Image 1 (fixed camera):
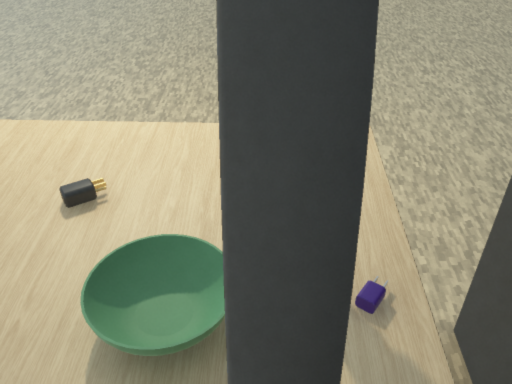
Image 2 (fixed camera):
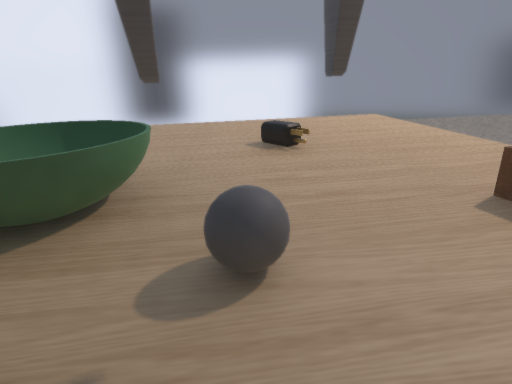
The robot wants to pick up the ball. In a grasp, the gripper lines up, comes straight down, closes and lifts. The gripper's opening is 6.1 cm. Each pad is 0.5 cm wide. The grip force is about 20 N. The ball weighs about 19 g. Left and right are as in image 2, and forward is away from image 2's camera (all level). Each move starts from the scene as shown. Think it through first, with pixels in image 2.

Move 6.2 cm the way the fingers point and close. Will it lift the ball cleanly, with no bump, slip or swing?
Open fingertips: (181, 253) and (322, 226)
Their height above the table: 2.1 cm
Way in: clear.
The fingers overlap it by 1.3 cm from their tips.
They meet a corner or a slope.
That's too steep for friction to hold.
Answer: No

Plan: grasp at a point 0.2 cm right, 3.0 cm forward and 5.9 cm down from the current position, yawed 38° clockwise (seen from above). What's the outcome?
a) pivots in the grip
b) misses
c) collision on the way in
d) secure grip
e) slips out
Open fingertips: (205, 198) and (323, 210)
Their height above the table: 2.4 cm
Way in: clear.
The fingers overlap it by 0.8 cm from their tips.
They meet a corner or a slope.
That's too steep for friction to hold.
Answer: e

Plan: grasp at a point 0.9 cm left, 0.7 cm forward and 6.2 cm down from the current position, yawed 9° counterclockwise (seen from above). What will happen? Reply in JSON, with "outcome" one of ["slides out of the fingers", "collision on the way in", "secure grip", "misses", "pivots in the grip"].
Open fingertips: (164, 249) and (294, 215)
Their height above the table: 2.2 cm
Way in: clear.
The fingers overlap it by 1.7 cm from their tips.
Width at the pads: 3.7 cm
Once gripped, the pads press on it about 10° from head-on.
Weight: about 19 g
Center of mass: (247, 228), 0.4 cm horizontally from the middle of where it's gripped
The pads can hold that.
Answer: {"outcome": "secure grip"}

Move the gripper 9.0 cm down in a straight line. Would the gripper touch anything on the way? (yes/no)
Path of the gripper's tip: (250, 79) to (258, 295)
Height above the table: 8.3 cm to -0.7 cm
After 8.4 cm, a finger hits the table at (187, 303).
Answer: yes
